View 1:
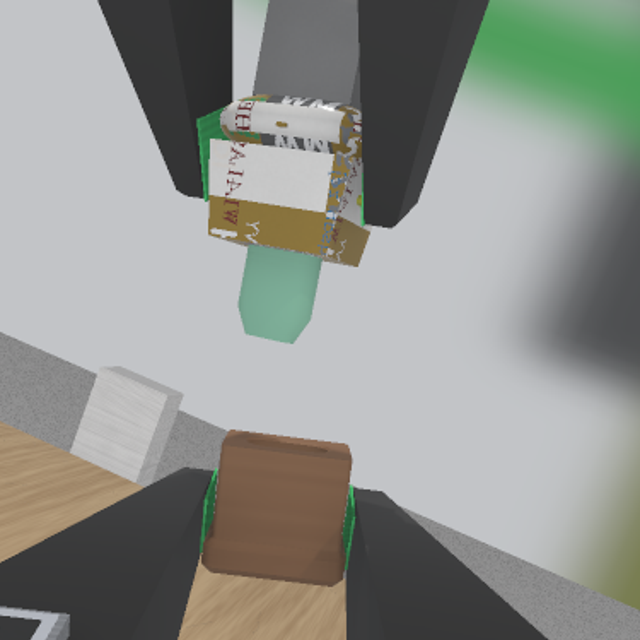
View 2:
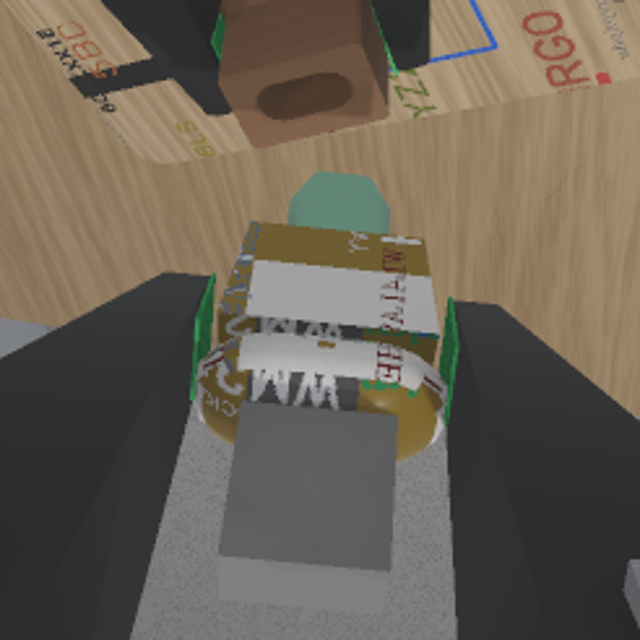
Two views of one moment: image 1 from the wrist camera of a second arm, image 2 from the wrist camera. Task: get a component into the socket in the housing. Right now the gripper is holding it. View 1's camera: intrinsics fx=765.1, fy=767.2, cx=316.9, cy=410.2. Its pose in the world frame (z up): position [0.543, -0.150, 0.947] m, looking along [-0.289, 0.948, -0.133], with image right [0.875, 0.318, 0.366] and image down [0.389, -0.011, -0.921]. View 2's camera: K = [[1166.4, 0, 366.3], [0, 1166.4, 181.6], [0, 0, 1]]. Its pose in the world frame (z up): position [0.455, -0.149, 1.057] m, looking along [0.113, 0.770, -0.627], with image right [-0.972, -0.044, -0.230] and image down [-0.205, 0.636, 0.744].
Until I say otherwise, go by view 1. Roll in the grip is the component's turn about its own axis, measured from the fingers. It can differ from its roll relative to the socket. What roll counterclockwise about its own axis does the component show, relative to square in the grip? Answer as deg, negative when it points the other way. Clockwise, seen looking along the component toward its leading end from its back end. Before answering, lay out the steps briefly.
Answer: Across its leading end, its midline runs from (246, 333) to (292, 343)
Square in the fingers, that would run from (246, 333) to (292, 343)
So it's rolled about 0°
Final answer: 0
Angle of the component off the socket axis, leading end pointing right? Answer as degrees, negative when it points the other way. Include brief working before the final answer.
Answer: Leading end at (269, 338)
50 mm back along its center line: (314, 95)
If it were straight, that would be at (298, 92)
The difference has a component of 16.3 px right
At about 4.94 px/mm, that's 16.3 / 4.94 = 3.3 mm
Its back end leans asin(3.3 / 50) = 4° that way, so its leading end points left
Final answer: -4
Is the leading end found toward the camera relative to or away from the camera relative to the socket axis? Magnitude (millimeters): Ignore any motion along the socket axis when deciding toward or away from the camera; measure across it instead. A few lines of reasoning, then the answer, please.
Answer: View 1: leading end at (269, 338), socket at (288, 444)
View 2: leading end at (342, 184), socket at (304, 98)
Let g be the gap along the axis, d the offset away from view 1's camera, and s the offset to the right in view 1
s ≈ -6.8 mm
In view 1 it looks 21.7 mm out along the axis: 0.98 g + 0.19 d = 21.7
In view 2 it looks 13.8 mm out along the axis: 0.66 g + 0.69 d + 0.3 s = 13.8
Solving: g = 21.7 mm, d = 2.2 mm
Final answer: Away, 2.2 mm
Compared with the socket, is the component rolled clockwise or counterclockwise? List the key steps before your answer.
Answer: Across its leading end, its midline runs from (246, 333) to (292, 343)
Matched to the socket, that would run from (243, 333) to (294, 343)
So it's rolled about 23° clockwise
Final answer: Clockwise
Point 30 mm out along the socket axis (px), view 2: (298, 221)
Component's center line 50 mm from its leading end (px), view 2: (315, 450)
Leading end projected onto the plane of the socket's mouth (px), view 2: (344, 97)
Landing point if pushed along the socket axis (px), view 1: (257, 438)
